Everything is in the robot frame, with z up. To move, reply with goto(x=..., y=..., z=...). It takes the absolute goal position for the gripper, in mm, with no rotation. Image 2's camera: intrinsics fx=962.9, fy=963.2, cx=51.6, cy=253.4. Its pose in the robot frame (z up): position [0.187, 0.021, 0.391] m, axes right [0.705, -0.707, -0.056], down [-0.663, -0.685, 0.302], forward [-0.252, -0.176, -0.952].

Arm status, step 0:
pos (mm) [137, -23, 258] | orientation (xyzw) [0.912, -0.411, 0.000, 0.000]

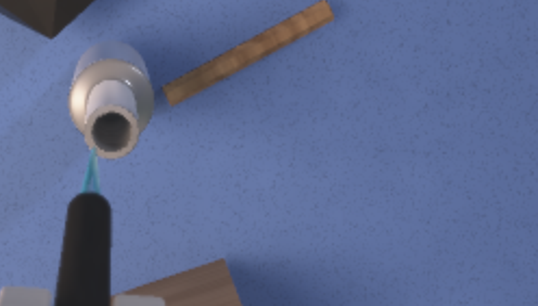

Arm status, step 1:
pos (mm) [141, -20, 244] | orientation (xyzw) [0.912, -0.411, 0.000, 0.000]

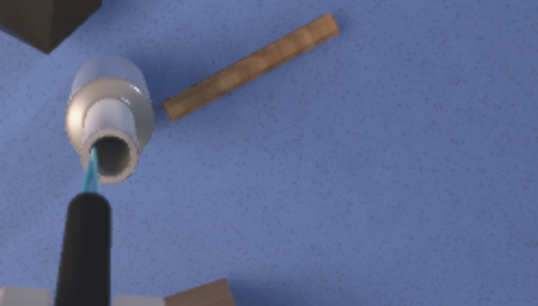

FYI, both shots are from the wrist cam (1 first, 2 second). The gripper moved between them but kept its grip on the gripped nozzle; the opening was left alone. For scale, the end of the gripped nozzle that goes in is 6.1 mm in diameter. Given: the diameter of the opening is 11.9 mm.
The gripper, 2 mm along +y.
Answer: goto(x=141, y=-18, z=244)
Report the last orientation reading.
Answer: [0.912, -0.411, 0.000, 0.000]
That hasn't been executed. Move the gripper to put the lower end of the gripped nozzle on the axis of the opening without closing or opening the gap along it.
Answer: goto(x=143, y=-25, z=244)
